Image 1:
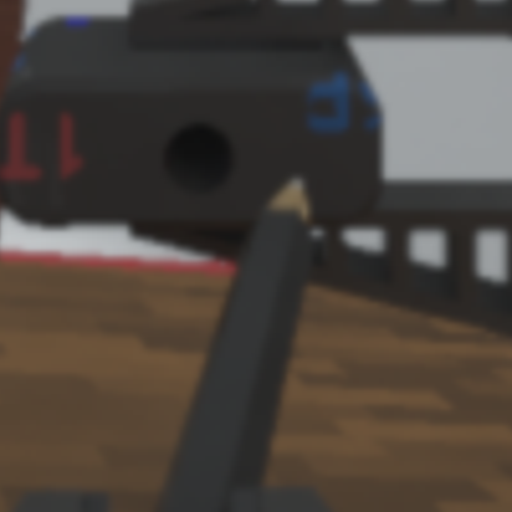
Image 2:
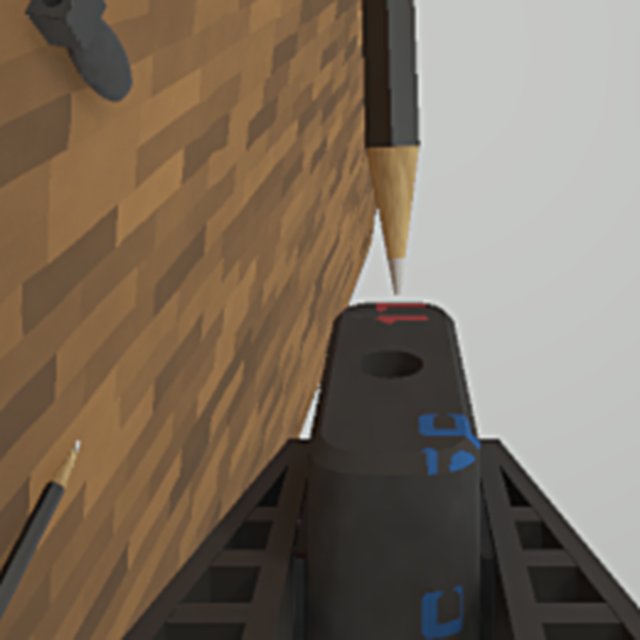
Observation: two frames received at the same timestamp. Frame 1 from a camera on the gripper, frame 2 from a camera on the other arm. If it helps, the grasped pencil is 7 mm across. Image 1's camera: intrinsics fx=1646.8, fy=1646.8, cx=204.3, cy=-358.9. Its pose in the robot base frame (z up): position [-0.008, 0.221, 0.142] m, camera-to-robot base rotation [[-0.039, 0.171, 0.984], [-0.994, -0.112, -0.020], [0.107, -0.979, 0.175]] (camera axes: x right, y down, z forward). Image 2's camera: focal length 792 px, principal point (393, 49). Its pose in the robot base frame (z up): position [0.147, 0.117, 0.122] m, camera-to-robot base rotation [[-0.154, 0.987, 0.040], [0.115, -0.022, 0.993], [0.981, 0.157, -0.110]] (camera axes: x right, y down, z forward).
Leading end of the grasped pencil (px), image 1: (296, 182)
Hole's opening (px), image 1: (198, 158)
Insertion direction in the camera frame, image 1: [-0.02, 0.02, 1.00]
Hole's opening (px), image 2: (390, 363)
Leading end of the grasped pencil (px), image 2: (397, 295)
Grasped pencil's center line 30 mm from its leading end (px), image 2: (388, 22)
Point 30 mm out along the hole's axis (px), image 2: (390, 117)
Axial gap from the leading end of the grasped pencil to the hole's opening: 11.9 mm
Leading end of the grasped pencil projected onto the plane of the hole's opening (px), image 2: (397, 403)
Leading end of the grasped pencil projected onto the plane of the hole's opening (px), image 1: (288, 150)
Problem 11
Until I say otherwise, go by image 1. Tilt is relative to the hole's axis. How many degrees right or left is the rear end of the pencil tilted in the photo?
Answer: 10.0° left.
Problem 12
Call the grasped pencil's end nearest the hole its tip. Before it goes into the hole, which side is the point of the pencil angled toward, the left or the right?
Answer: It's angled toward the right.
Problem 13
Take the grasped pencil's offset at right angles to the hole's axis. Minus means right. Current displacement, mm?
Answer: -10.3 mm
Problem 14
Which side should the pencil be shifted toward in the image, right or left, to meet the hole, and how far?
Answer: Left, 10.3 mm
